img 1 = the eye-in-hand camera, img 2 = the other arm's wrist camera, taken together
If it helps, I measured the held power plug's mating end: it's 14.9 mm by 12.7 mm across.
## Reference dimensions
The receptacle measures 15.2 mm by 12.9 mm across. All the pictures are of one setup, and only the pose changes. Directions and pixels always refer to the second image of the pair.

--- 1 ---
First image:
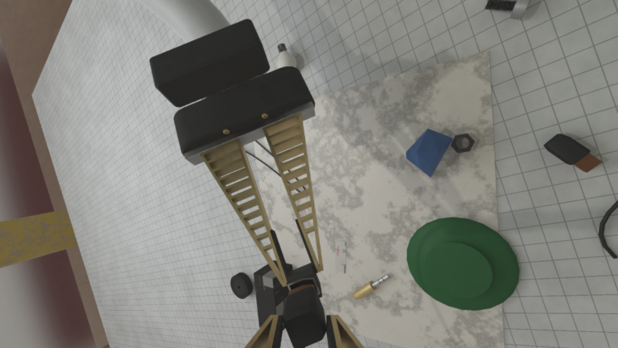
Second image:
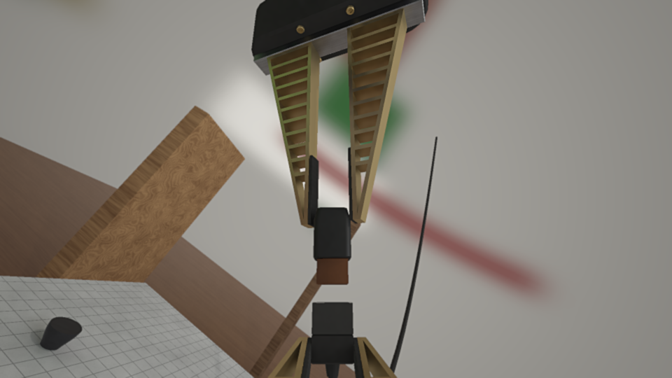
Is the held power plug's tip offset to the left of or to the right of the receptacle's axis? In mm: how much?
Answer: Left, 0.1 mm
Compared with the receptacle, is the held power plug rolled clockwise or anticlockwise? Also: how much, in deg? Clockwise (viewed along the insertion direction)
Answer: 0 degrees
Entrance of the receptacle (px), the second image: x=332, y=302

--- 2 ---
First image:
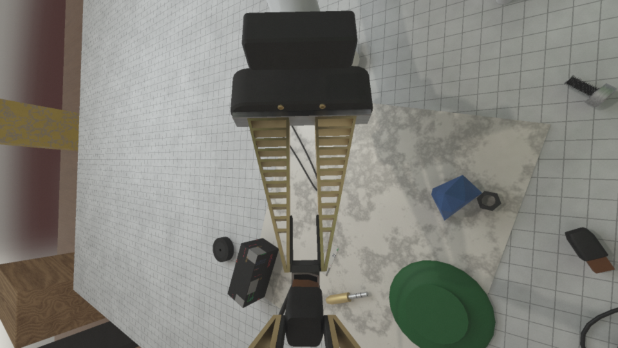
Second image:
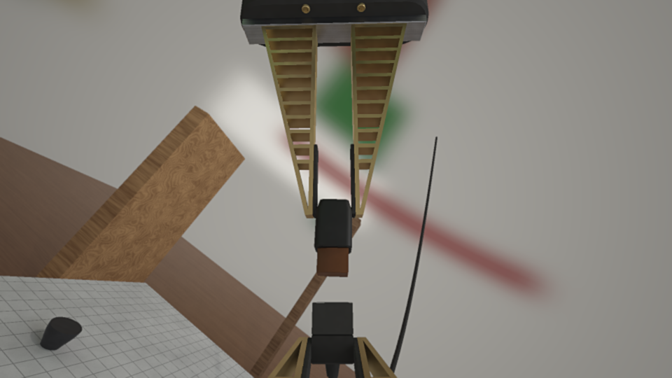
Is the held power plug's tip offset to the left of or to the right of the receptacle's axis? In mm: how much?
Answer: 0.0 mm
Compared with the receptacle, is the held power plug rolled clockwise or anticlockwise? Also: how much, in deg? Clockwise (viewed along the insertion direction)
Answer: Clockwise, 1 degree
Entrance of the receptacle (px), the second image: x=332, y=302

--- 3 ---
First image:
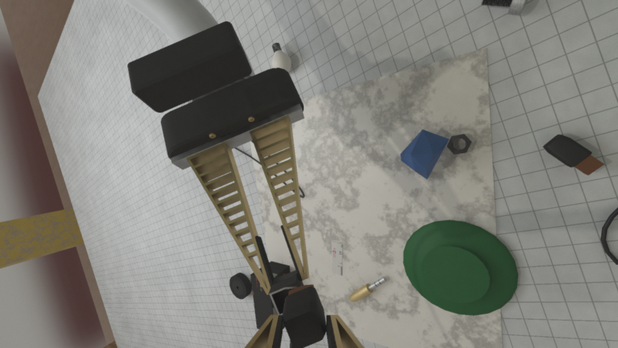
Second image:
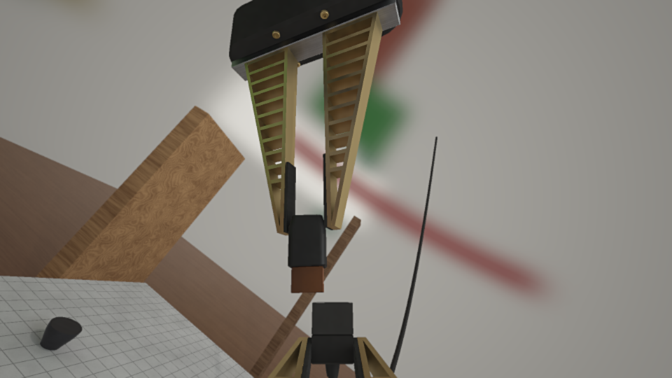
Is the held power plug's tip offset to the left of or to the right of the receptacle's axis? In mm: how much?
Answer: Left, 11.7 mm
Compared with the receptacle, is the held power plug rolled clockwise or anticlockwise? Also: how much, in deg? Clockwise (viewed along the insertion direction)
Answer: Clockwise, 1 degree
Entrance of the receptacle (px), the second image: x=332, y=302

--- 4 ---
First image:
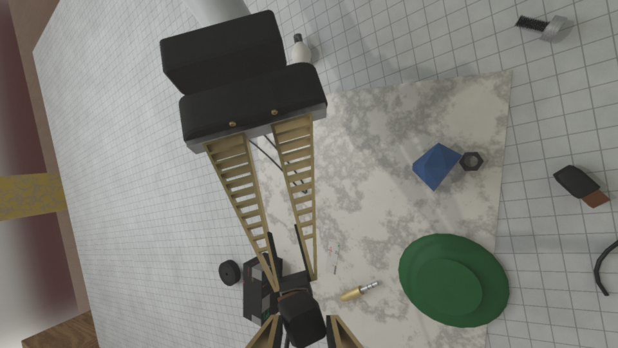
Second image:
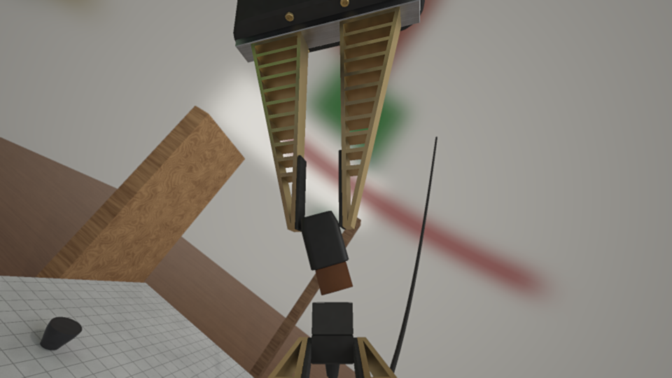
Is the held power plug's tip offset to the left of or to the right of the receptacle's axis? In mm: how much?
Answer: Right, 2.0 mm
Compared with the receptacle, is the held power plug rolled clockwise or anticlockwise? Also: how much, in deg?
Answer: Anticlockwise, 2 degrees
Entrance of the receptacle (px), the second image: x=332, y=302

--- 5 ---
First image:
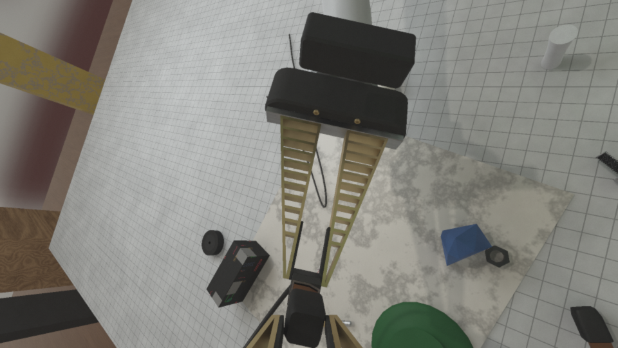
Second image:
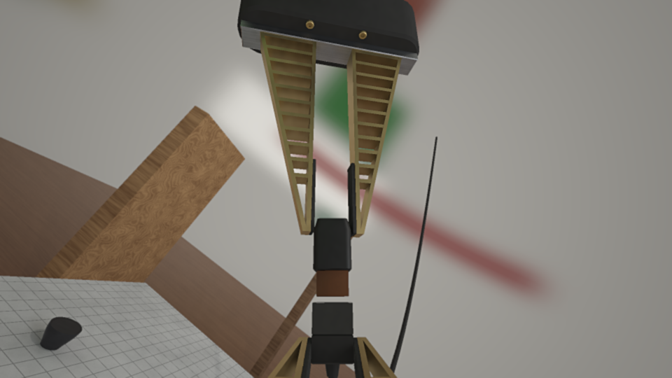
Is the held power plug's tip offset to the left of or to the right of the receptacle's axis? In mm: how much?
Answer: 0.0 mm
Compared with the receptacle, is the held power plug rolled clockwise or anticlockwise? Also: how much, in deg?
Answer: 0 degrees
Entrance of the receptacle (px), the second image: x=332, y=302

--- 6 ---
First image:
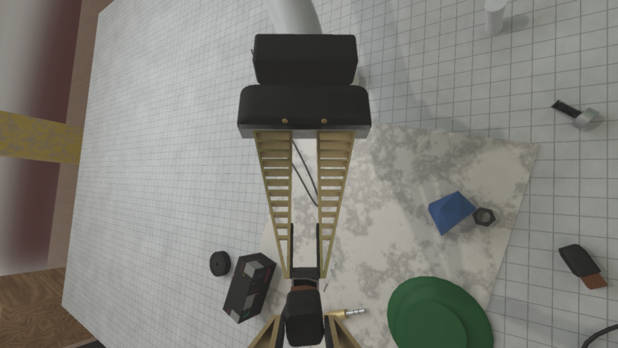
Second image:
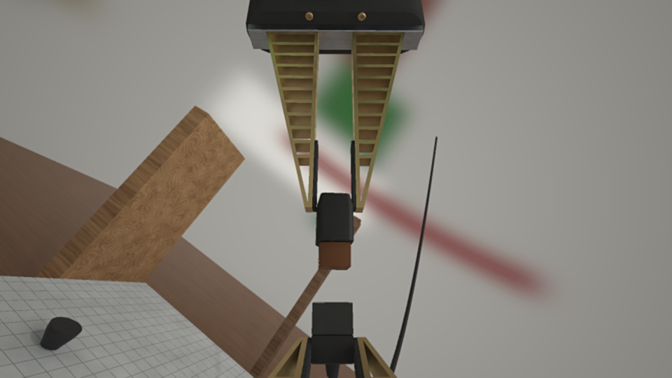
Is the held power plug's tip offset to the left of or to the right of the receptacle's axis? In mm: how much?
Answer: Right, 0.7 mm
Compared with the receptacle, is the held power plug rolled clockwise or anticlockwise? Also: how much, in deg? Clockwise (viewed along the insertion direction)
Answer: Anticlockwise, 5 degrees
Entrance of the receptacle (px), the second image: x=332, y=302
